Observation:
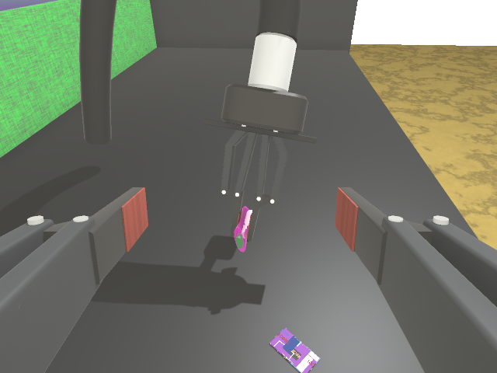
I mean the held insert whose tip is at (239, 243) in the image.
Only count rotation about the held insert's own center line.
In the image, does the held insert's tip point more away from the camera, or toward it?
Toward
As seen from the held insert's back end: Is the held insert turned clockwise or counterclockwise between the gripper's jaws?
Clockwise
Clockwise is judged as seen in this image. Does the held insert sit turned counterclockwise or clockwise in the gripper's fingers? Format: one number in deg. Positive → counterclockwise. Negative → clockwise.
+19
